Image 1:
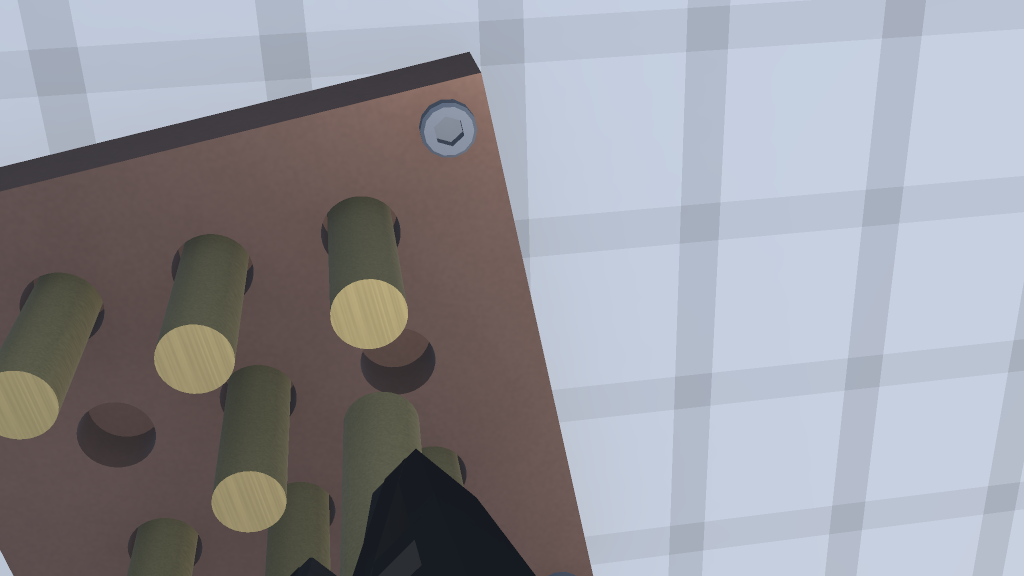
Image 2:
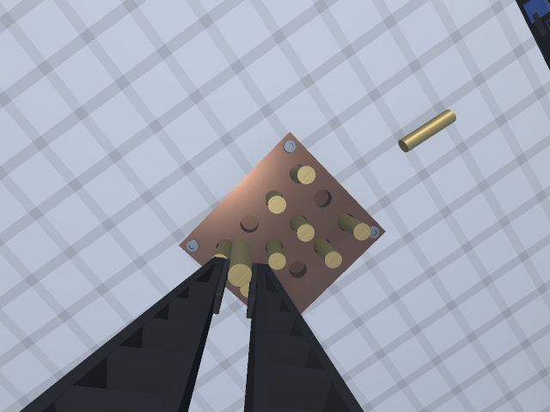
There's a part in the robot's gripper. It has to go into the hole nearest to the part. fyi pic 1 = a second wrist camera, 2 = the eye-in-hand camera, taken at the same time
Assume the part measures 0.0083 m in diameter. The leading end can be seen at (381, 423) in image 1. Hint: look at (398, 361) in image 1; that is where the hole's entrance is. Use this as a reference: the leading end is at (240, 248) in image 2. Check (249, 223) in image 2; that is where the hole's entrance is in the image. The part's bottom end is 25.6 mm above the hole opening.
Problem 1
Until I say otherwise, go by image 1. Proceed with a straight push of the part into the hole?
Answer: Not yet. Tilt the part's back end 2 degrees right, pivoting on its leading end. Move the part 2.9 mm right and 6.3 mm farther from the camera. Then guide it straight in.
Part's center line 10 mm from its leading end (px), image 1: (383, 477)
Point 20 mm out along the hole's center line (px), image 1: (409, 441)
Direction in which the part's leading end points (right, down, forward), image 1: [-0.12, -0.44, 0.89]
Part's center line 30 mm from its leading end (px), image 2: (240, 273)
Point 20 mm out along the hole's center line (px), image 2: (248, 232)
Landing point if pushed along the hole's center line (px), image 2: (243, 234)
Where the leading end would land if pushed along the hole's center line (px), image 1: (370, 322)
